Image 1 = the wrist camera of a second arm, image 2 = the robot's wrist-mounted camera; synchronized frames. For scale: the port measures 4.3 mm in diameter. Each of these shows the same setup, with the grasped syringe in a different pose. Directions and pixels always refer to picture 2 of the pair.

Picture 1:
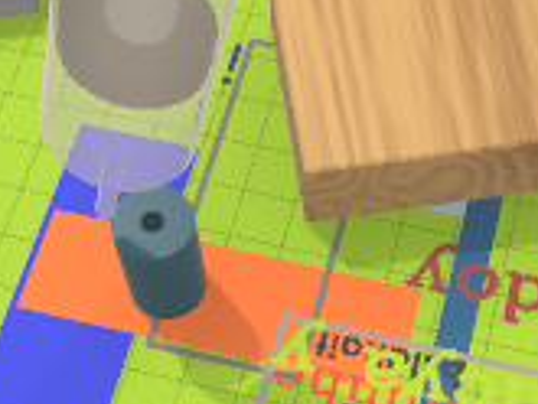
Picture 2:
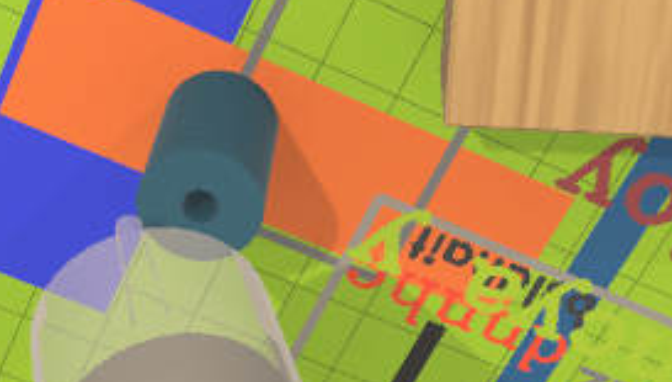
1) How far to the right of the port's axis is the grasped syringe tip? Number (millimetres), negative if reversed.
-7.1
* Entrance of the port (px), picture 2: (200, 206)
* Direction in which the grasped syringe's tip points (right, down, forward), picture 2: [-0.30, -0.44, 0.85]

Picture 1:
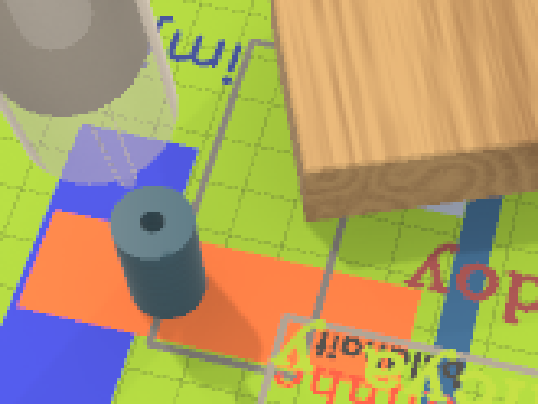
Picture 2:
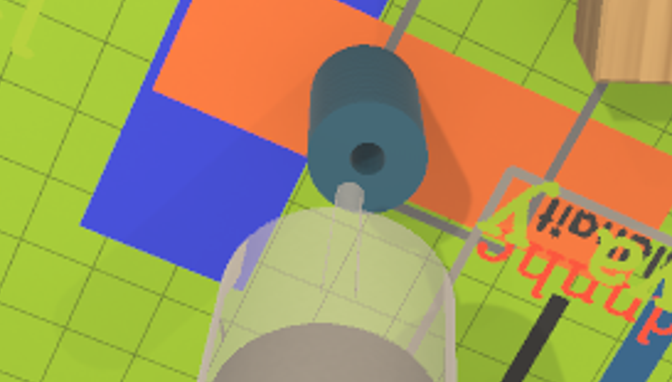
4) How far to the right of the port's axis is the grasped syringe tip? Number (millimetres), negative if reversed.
-2.2
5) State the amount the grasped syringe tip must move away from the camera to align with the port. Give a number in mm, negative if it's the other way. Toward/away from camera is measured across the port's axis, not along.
0.9
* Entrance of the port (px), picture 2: (367, 158)
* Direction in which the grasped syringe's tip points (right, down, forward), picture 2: [0.00, -0.50, 0.86]

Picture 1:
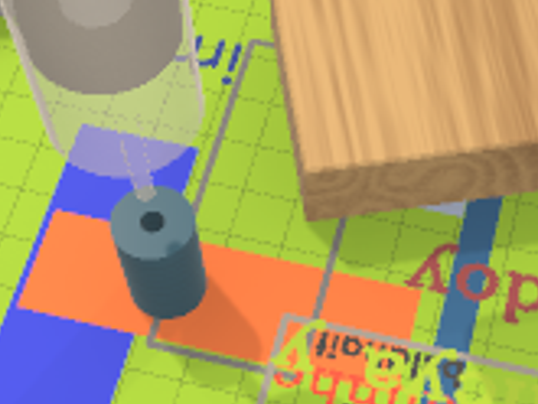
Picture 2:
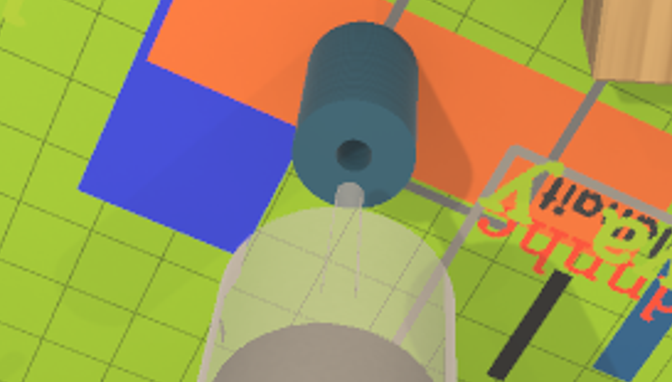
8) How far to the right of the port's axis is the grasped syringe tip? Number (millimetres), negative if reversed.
0.0
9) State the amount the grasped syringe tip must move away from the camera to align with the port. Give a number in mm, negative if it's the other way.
0.0
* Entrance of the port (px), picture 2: (354, 155)
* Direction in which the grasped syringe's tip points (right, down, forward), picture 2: [0.00, -0.50, 0.86]

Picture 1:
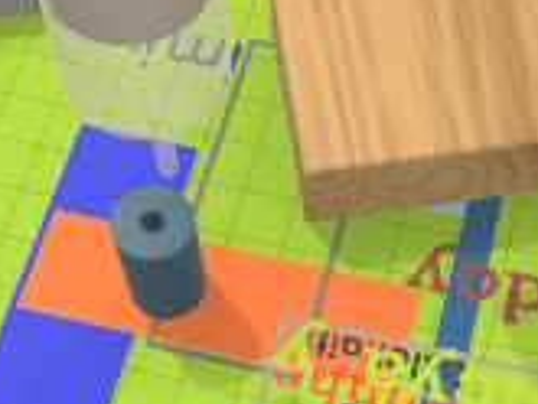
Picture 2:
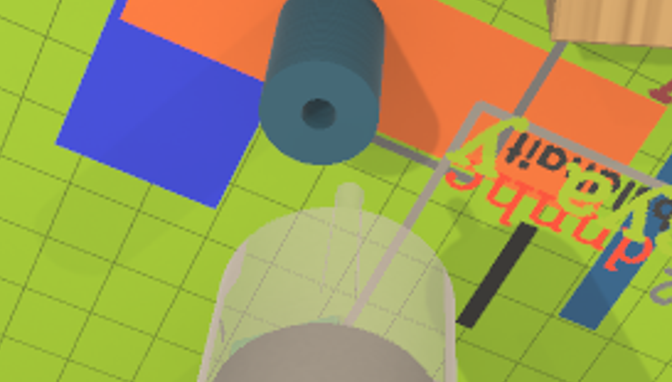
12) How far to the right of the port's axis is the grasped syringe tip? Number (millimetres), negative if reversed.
4.7
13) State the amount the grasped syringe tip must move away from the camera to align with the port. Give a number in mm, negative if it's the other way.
-0.4
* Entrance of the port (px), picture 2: (318, 114)
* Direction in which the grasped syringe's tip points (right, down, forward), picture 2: [0.00, -0.50, 0.86]
